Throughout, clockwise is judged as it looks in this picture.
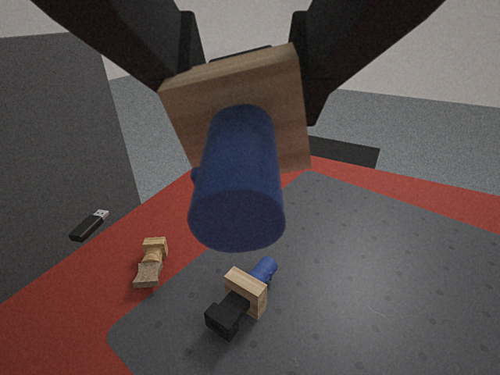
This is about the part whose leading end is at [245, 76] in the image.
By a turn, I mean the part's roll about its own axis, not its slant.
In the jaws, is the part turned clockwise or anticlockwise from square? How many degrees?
Anticlockwise, 13 deg

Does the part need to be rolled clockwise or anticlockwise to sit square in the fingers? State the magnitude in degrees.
Clockwise, 13 deg
